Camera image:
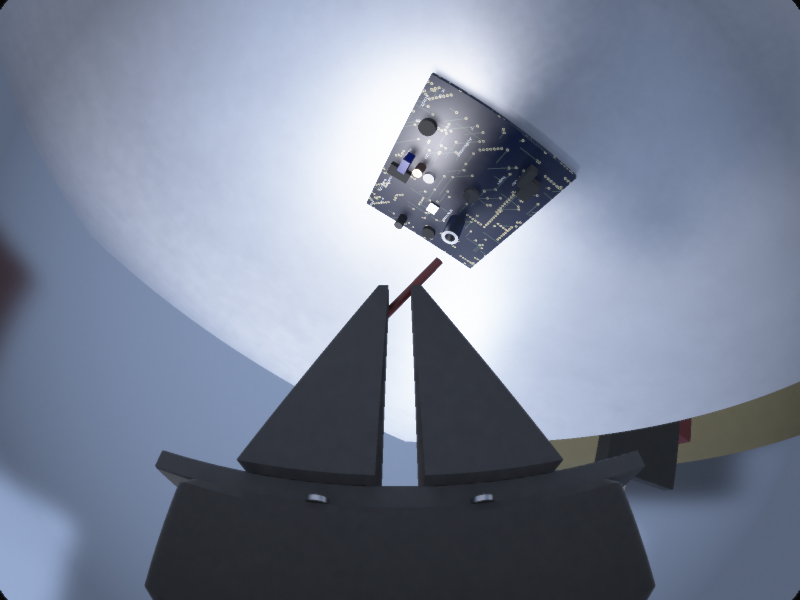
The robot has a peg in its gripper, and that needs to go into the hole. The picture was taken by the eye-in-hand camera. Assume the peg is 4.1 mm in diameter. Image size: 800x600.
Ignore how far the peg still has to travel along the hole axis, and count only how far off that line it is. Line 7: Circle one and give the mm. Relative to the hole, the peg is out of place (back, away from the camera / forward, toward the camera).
Back, away from the camera, 3 mm
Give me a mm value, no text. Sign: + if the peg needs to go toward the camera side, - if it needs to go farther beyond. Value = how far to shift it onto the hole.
3
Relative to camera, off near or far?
Far
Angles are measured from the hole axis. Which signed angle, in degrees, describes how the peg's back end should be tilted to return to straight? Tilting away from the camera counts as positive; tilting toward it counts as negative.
-27°
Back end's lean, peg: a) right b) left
b
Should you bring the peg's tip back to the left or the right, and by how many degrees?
The left, 21°
